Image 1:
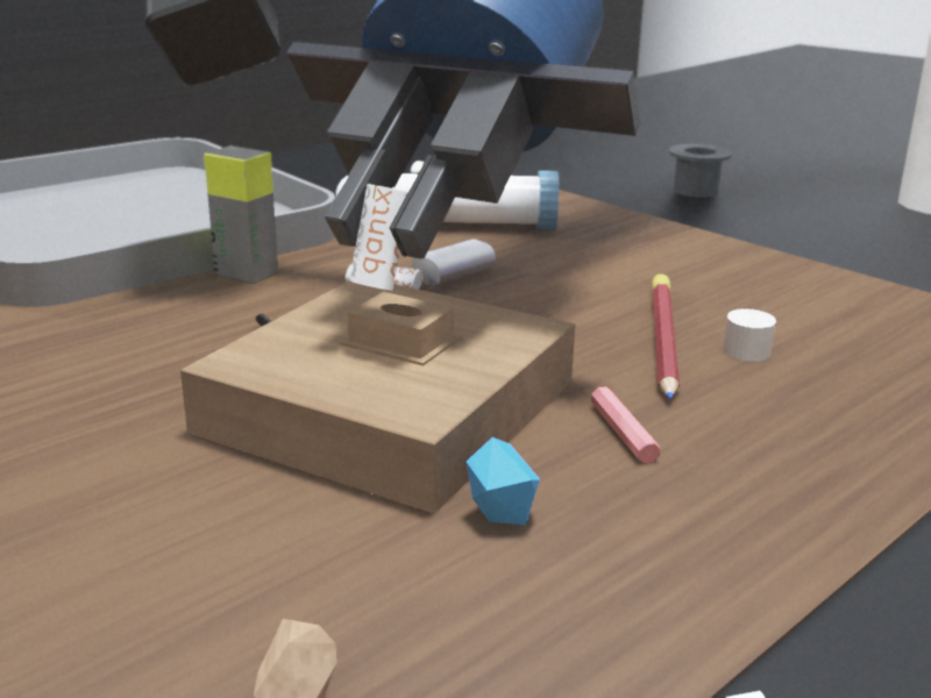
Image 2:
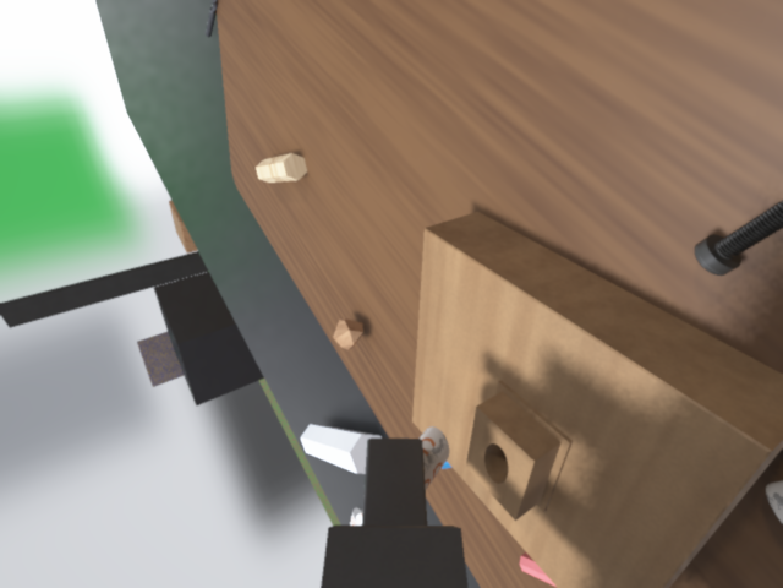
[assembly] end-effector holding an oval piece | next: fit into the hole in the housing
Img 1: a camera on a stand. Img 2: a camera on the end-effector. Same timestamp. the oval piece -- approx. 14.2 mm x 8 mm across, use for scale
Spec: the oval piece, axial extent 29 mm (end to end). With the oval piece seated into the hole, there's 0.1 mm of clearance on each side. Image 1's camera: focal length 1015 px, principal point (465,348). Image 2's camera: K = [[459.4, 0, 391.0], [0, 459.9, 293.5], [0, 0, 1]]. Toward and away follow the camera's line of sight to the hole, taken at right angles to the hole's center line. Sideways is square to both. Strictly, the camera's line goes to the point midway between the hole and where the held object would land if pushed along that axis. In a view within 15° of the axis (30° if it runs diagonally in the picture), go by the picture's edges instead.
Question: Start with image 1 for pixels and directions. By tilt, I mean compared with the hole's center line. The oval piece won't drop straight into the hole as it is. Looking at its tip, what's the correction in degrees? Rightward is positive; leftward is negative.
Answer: +11.8°
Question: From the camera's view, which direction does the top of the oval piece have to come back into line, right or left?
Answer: Left
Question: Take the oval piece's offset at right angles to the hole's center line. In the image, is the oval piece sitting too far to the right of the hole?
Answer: No
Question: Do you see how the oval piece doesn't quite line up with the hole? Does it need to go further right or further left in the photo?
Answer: It needs to go further right.
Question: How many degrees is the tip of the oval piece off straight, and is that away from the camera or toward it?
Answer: 16.6°, toward the camera
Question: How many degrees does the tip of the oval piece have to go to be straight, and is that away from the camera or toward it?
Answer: 16.6°, away from the camera
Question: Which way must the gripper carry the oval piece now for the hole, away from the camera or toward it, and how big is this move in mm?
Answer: Away from the camera, 8 mm.
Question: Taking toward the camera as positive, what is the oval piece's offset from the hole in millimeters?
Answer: 8 mm
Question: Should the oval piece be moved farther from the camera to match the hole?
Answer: Yes
